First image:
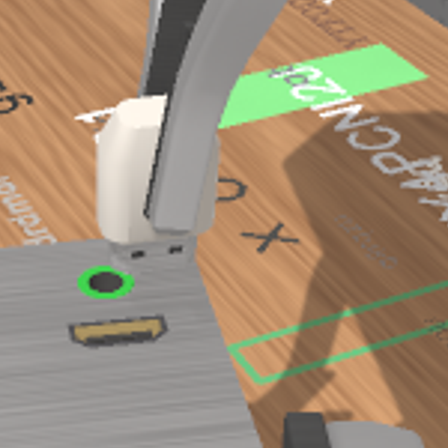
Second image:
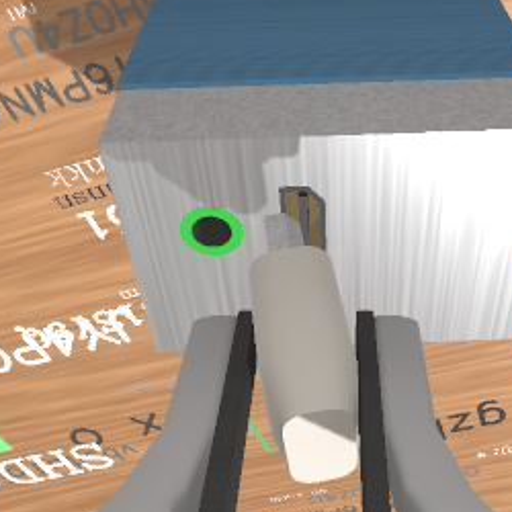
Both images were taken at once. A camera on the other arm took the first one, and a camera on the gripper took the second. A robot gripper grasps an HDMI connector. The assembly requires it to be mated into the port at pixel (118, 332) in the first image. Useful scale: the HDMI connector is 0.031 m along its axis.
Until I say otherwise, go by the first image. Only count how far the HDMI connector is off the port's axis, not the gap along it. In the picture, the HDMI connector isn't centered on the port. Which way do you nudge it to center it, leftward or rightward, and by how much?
Leftward, 6 mm
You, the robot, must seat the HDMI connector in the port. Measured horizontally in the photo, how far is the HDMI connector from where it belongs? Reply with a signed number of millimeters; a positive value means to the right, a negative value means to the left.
+6 mm
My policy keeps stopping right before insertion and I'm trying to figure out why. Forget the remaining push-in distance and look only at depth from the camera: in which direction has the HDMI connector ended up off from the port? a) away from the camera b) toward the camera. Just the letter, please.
a
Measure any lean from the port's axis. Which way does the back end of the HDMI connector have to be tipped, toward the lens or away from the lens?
Away from the lens
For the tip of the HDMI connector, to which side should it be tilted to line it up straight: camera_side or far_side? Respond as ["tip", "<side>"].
["tip", "camera_side"]
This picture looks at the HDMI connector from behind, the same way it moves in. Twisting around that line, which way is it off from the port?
Counterclockwise.
